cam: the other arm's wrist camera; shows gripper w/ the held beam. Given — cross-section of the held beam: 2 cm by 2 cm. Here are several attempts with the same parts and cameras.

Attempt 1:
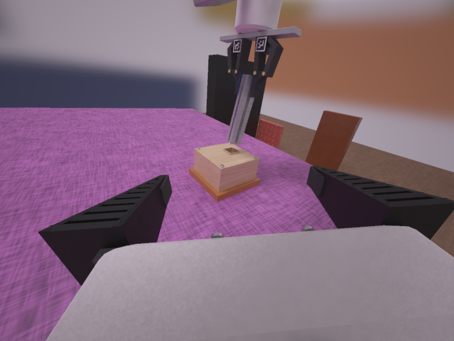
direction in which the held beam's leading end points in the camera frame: [-0.24, 0.88, 0.41]
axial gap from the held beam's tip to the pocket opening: 15.2 mm

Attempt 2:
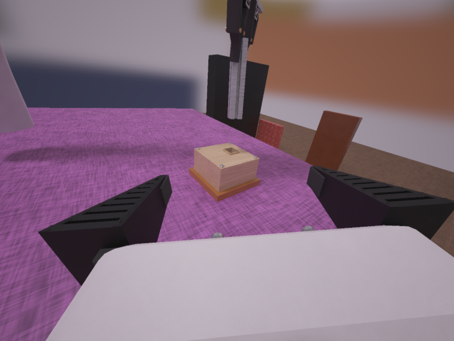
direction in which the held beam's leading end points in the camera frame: [-0.05, 0.92, 0.39]
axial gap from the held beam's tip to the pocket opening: 57.5 mm

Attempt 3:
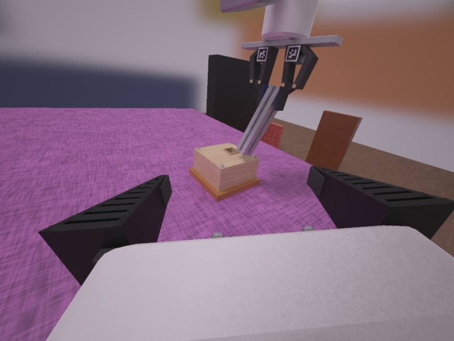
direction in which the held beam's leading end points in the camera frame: [-0.42, 0.78, 0.47]
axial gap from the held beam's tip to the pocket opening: 8.0 mm

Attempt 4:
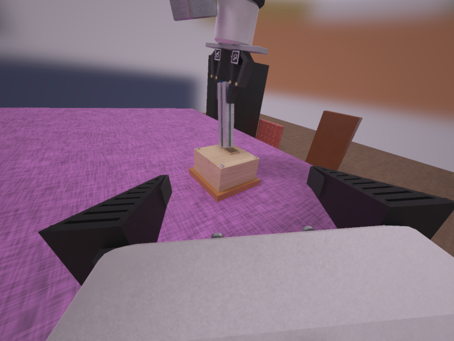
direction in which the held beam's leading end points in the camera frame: [0.00, 0.94, 0.34]
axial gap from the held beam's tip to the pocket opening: 2.4 mm

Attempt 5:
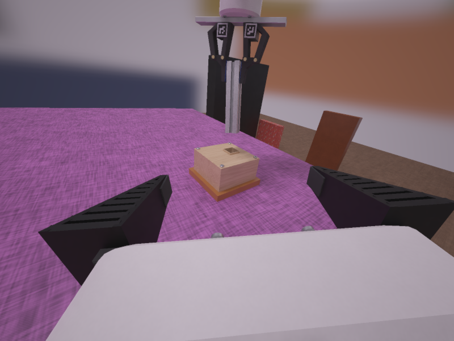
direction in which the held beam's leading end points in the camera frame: [-0.03, 0.96, 0.29]
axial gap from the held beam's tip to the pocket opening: 32.3 mm

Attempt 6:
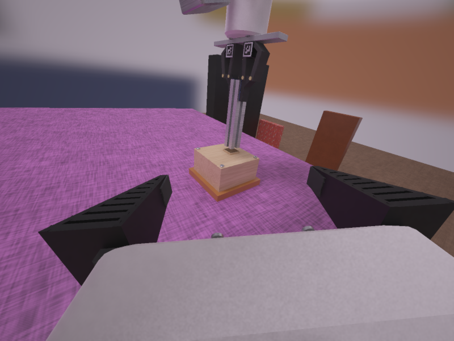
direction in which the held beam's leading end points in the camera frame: [-0.11, 0.88, 0.46]
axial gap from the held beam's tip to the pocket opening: 7.0 mm

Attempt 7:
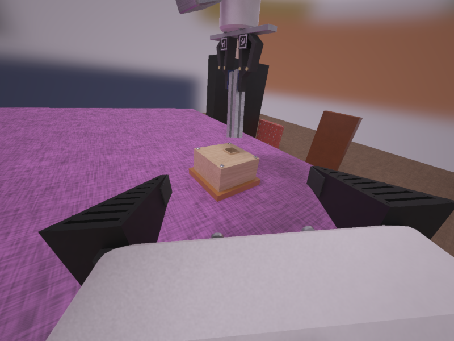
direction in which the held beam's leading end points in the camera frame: [-0.04, 0.98, 0.17]
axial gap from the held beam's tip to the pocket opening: 23.4 mm
